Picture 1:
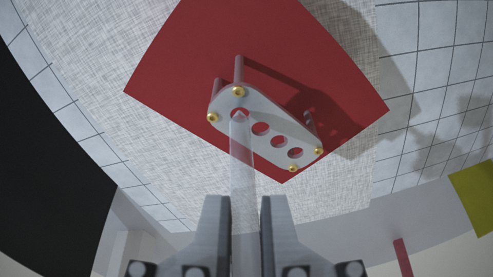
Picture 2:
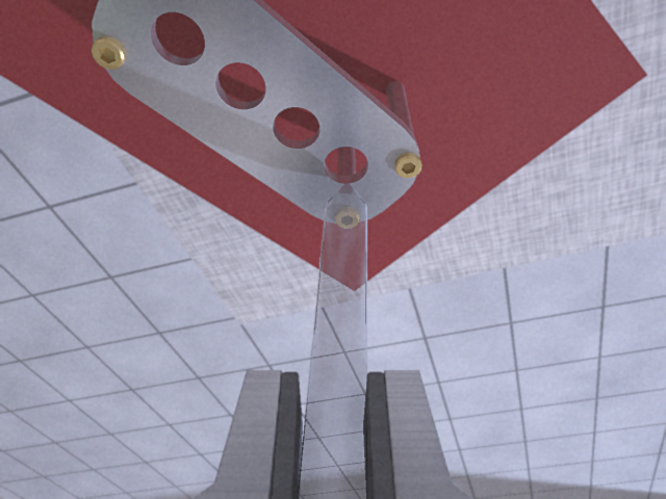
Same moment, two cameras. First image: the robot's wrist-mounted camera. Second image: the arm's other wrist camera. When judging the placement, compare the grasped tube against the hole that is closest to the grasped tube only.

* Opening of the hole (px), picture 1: (240, 115)
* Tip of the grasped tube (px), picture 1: (239, 112)
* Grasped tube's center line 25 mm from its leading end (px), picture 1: (241, 149)
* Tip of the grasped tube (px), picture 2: (347, 187)
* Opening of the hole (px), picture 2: (346, 165)
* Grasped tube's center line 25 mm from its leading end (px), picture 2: (343, 266)
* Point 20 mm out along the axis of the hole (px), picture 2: (347, 224)
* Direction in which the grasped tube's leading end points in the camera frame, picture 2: [0.05, -0.69, 0.73]
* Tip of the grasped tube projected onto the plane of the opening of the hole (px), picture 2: (347, 180)
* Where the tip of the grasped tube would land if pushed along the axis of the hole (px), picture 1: (239, 108)
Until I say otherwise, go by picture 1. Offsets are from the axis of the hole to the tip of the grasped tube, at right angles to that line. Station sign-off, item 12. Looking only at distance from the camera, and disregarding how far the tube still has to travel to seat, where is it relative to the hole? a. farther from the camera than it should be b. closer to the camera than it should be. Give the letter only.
b
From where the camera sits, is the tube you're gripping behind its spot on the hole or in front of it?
In front
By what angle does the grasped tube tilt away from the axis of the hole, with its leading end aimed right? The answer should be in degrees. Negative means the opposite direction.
-2.3
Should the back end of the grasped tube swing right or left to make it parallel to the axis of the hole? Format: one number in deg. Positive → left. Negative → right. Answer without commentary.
2.3
